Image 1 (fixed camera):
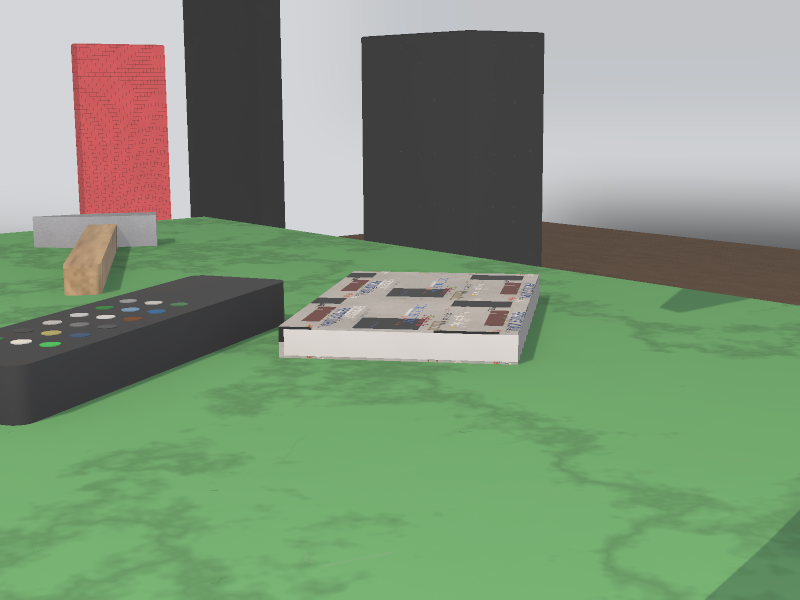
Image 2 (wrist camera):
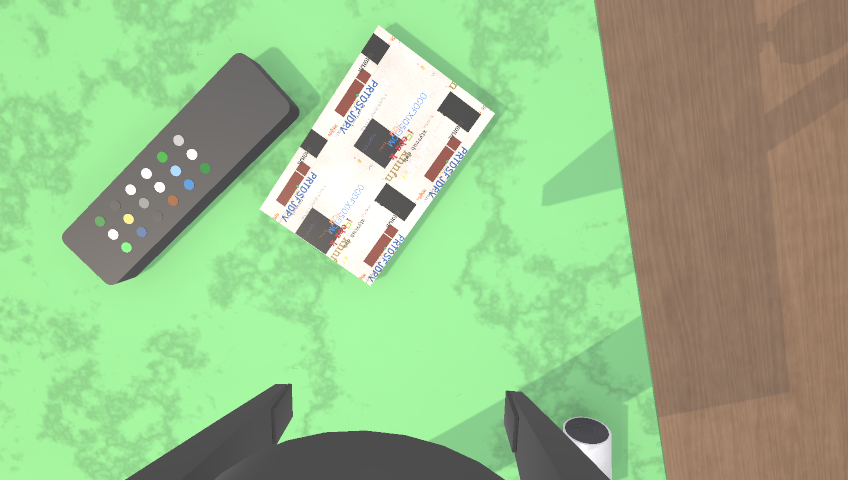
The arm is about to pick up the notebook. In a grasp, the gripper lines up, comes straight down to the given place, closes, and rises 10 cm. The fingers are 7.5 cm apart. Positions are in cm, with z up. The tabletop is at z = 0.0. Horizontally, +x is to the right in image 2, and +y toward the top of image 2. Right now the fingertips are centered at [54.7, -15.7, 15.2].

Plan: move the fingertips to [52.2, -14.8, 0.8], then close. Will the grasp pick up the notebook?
No

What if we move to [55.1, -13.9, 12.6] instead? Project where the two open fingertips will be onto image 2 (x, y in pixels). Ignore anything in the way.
[319, 325] and [502, 330]

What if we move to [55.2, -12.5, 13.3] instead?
[317, 297] and [510, 302]

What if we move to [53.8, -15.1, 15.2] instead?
[264, 385] and [477, 391]
